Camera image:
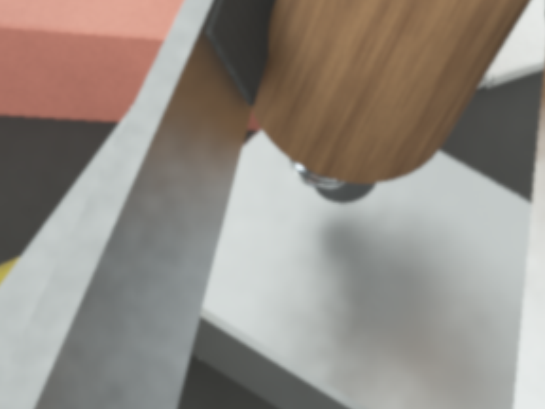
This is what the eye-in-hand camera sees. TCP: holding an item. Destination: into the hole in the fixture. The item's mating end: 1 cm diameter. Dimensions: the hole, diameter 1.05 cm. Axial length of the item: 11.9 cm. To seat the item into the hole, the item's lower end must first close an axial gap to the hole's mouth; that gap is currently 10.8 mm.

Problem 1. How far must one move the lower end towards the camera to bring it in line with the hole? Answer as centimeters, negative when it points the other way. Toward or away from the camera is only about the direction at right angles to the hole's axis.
-0.4
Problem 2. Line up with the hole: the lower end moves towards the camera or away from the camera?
away
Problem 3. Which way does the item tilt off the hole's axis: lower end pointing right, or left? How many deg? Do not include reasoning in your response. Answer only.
left, 17°
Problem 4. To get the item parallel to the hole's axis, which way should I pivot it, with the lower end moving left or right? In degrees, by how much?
right, 17°
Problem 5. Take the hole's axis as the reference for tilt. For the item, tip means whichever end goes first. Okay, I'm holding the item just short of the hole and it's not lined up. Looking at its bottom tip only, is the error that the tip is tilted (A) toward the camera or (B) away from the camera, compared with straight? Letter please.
B
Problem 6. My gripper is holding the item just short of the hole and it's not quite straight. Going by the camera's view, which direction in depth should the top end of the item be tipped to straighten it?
Away from the camera
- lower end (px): [321, 163]
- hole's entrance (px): [345, 176]
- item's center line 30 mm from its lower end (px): [375, 54]
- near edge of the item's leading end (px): [324, 190]
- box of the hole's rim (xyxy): [312, 151, 378, 203]
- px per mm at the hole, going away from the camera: 4.9
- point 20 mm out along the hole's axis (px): [336, 103]
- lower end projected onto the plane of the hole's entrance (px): [327, 200]
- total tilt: 18°
